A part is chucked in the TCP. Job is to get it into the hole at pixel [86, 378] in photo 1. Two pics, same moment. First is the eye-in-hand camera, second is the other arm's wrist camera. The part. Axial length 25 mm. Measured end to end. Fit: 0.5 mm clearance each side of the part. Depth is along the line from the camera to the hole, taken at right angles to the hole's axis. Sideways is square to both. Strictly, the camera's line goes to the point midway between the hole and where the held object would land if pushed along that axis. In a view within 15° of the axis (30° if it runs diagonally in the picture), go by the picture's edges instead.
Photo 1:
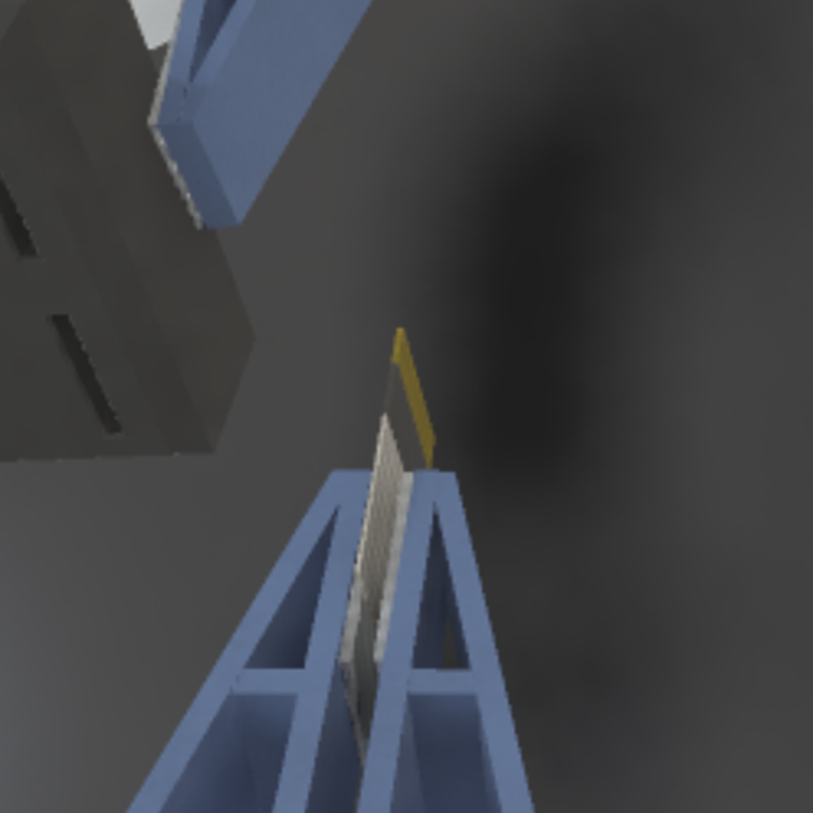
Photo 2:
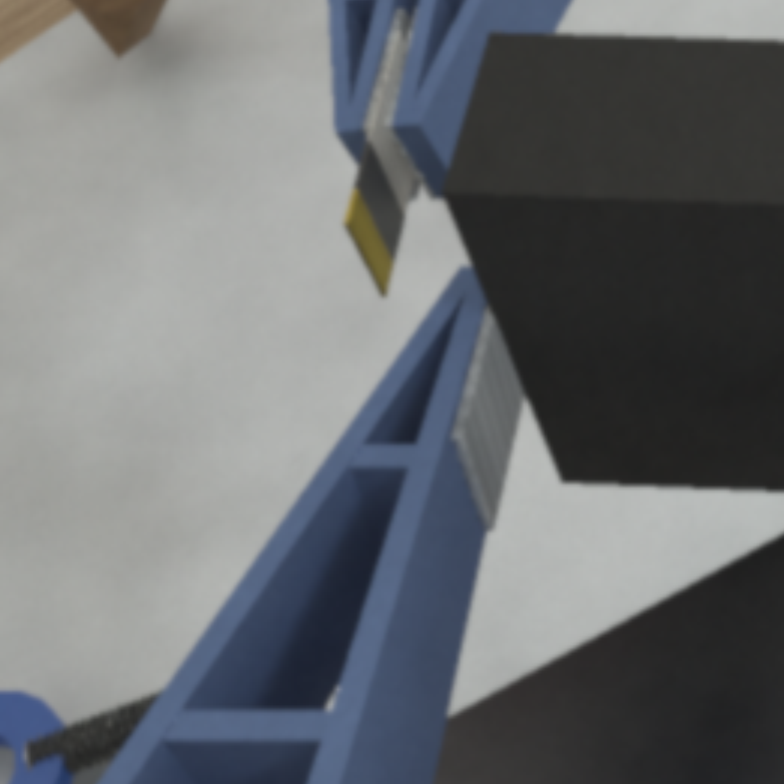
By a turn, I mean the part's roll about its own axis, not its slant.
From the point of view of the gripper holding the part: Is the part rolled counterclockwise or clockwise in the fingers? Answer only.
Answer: counterclockwise

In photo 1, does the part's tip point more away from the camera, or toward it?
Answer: away

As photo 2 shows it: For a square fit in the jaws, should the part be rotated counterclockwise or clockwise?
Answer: counterclockwise

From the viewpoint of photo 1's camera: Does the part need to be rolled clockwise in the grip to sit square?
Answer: yes

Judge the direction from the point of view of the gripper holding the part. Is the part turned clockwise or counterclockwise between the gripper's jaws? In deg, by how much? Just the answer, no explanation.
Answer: 7 degrees counterclockwise
